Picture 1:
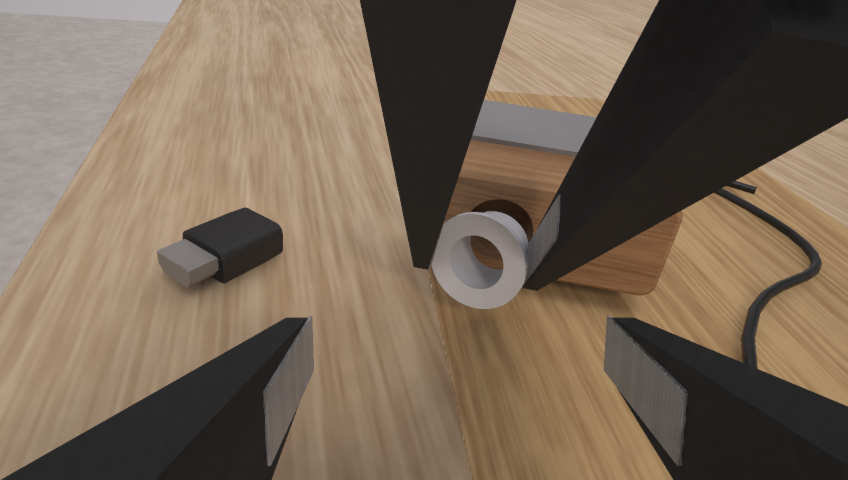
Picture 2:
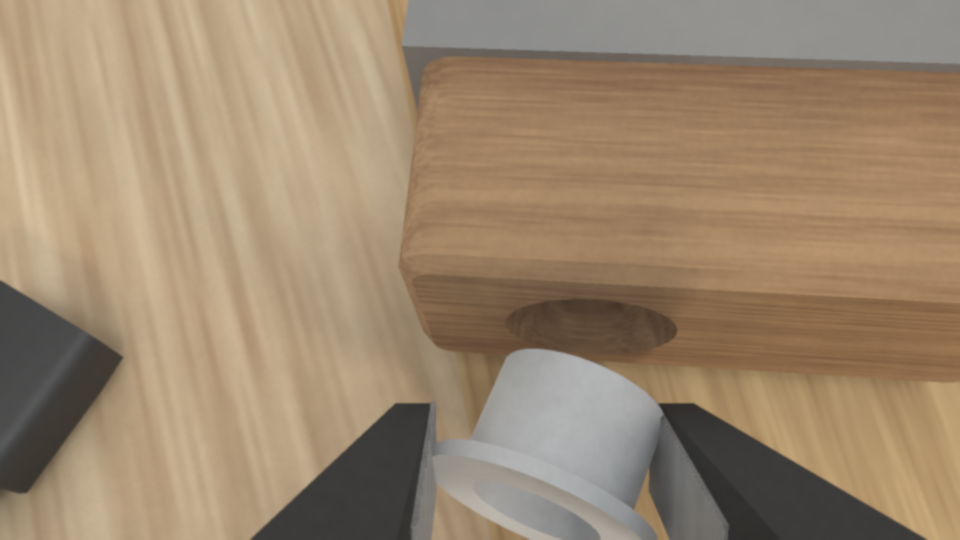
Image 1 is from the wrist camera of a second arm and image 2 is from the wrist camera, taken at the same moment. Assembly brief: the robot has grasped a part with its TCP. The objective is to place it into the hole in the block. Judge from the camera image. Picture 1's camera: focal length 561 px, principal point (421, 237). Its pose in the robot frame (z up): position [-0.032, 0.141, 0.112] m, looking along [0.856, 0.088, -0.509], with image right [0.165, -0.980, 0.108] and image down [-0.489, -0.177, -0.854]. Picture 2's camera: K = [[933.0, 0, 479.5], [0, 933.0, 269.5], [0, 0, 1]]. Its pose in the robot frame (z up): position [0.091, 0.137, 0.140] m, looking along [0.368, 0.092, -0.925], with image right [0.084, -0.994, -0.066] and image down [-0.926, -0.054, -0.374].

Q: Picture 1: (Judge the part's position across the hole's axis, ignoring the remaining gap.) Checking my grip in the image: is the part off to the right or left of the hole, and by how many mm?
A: Left, 0.7 mm
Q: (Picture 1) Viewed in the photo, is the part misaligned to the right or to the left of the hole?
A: Left
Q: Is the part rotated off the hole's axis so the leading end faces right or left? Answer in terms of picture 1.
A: right
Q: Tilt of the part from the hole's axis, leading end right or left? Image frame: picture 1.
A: right
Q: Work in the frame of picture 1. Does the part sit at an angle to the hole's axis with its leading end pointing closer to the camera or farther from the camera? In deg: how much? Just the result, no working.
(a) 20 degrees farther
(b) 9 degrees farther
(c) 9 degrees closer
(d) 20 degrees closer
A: b
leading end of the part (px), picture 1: (495, 244)
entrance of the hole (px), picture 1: (498, 230)
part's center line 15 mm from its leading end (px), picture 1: (477, 261)
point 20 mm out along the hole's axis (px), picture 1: (495, 262)
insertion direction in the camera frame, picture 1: [0.17, -0.49, 0.86]
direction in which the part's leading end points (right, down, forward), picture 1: [0.44, -0.30, 0.84]
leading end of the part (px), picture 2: (582, 394)
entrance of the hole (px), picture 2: (590, 328)
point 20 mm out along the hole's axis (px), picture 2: (583, 484)
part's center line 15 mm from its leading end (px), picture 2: (539, 502)
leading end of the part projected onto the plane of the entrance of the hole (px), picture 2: (585, 330)
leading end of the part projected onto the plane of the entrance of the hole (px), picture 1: (496, 231)
